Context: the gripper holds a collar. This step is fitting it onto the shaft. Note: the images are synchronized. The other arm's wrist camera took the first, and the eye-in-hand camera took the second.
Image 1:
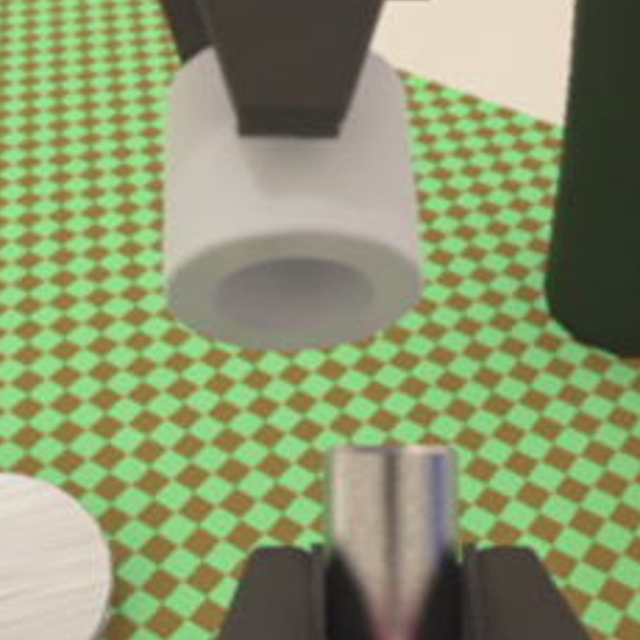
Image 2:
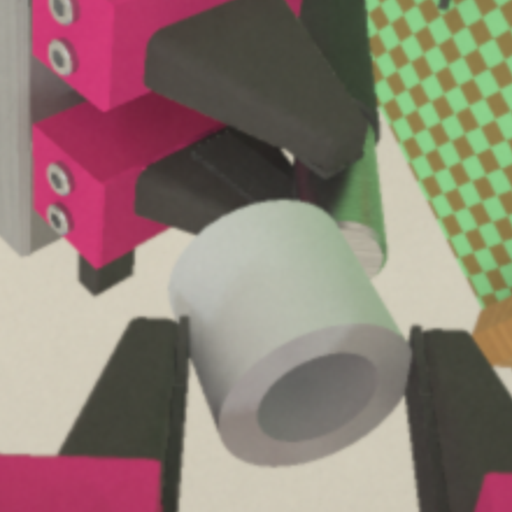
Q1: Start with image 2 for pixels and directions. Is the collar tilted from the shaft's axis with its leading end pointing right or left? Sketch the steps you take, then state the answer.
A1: Leading end at (256,270)
10 mm back along its center line: (288,337)
If it were straight, that would be at (254,341)
The difference has a component of 34.0 px right
At about 9.75 px/mm, that's 34.0 / 9.75 = 3.5 mm
Its tail end leans asin(3.5 / 10) = 20° that way, so its leading end points left
Answer: Left

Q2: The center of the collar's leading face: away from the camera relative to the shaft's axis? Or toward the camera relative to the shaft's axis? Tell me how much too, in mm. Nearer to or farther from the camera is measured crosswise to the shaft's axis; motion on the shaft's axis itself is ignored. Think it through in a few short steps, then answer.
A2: Image 2: leading end at (256,270), shaft at (341,259)
Image 1: leading end at (294,297), shaft at (390,445)
Let g be the gap along the axis, d the offset away from image 2's camera, and s the offset to the right in image 2
s ≈ -9.9 mm
In image 2 it looks 0.7 mm out along the axis: 0.71 g + 0.7 d + 0.04 s = 0.7
In image 1 it looks 11.4 mm out along the axis: 1.0 g - 0.01 s = 11.4
Solving: g = 11.3 mm, d = -9.9 mm
Answer: 9.9 mm toward

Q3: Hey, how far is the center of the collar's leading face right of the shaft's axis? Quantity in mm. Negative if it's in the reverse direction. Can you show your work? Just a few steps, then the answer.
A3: Leading end at (256,270), shaft at (341,259)
Gap along the axis ≈ 11.3 mm
Pushed straight on, it lands at (258,201)
Its miss has a component of 81.9 px left
Scale that way ≈ 8.26 px/mm
Offset = 81.9 / 8.26 = 9.9 mm
Answer: -9.9
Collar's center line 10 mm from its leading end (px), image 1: (289,188)
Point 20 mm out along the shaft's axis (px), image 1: (388,215)
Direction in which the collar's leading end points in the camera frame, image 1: [0.04, 0.88, -0.48]
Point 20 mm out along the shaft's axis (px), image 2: (350,391)
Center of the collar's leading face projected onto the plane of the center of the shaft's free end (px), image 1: (293,443)

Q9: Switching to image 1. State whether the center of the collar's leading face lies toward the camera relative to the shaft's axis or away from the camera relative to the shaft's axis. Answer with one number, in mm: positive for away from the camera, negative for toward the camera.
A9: -11.6

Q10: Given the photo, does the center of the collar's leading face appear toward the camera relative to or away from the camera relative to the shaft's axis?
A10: Toward
